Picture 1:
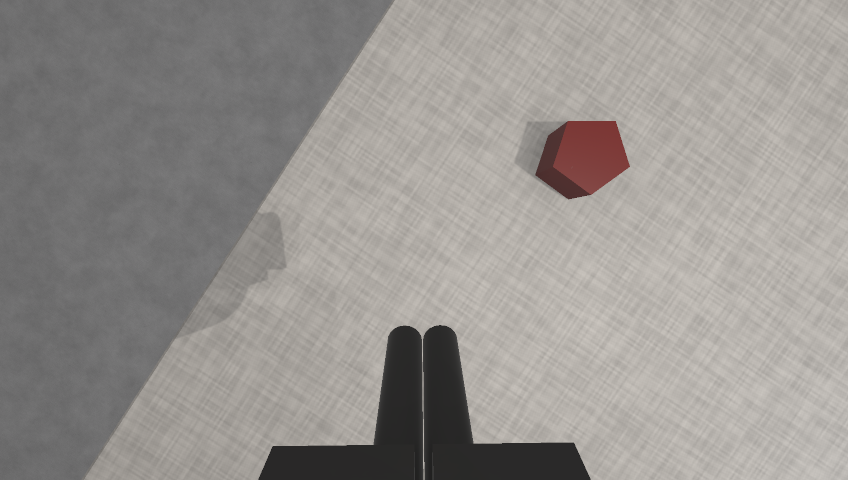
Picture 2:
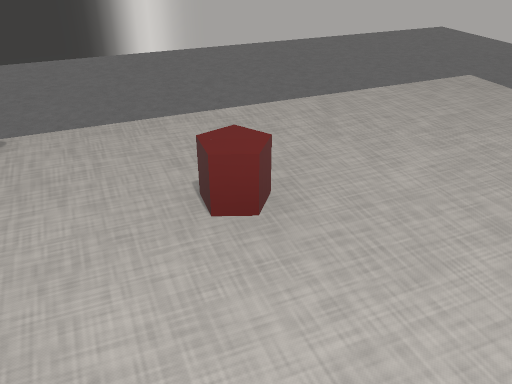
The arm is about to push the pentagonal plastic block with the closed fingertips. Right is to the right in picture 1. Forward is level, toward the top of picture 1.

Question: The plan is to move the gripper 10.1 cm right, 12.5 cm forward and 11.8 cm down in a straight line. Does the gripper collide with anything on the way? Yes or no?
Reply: No
